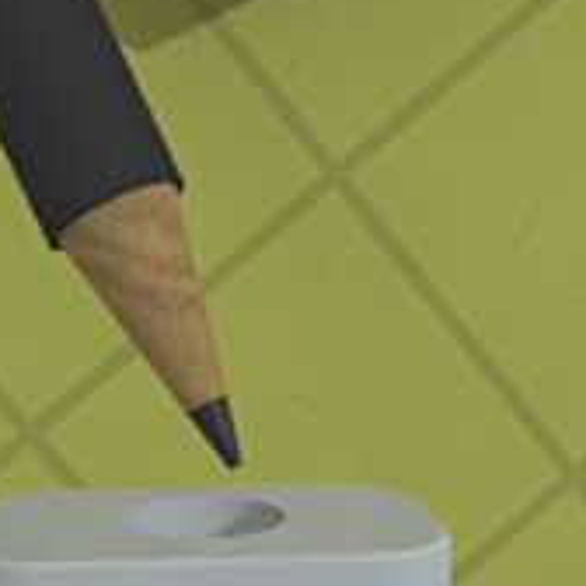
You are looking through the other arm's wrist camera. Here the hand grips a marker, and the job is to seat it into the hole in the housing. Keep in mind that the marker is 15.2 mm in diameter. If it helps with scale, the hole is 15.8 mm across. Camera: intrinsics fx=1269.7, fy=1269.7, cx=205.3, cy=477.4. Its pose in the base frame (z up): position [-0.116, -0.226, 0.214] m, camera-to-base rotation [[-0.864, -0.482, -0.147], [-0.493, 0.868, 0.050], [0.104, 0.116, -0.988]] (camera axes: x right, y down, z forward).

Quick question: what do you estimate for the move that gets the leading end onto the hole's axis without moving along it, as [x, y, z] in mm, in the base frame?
[3.1, 2.7, 6.9]
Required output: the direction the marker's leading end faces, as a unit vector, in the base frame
[-0.80, 0.57, 0.18]
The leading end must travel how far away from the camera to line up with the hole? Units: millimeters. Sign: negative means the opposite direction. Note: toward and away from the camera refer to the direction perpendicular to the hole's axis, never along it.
-7
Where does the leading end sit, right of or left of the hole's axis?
Right
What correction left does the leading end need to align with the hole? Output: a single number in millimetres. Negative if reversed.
3
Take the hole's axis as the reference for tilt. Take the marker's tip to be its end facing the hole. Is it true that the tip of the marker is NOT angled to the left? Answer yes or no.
yes
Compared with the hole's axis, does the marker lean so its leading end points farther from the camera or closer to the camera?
Closer
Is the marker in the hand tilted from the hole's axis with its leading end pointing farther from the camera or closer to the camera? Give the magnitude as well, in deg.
Closer, 14.3°
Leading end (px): (236, 467)
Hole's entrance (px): (203, 516)
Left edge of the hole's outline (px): (120, 517)
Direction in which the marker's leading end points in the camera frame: [0.43, 0.90, -0.03]
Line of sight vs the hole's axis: 75.7°
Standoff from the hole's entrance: 3 mm
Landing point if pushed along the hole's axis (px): (236, 497)
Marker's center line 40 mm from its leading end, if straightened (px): (233, 47)
